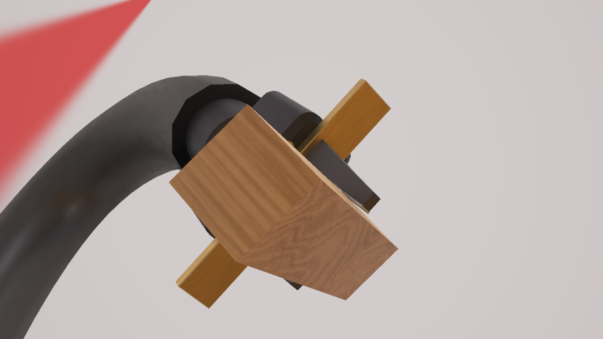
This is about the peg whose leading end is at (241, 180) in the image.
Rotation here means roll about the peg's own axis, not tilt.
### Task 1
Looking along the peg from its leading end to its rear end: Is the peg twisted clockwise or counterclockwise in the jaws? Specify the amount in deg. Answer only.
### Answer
4° clockwise

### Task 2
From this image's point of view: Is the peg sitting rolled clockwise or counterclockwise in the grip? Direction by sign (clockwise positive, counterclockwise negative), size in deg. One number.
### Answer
4

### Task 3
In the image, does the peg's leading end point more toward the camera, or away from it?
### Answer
toward

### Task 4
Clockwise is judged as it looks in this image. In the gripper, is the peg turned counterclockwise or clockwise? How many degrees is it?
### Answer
4° clockwise

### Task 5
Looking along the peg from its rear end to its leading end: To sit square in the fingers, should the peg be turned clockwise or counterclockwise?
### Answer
clockwise
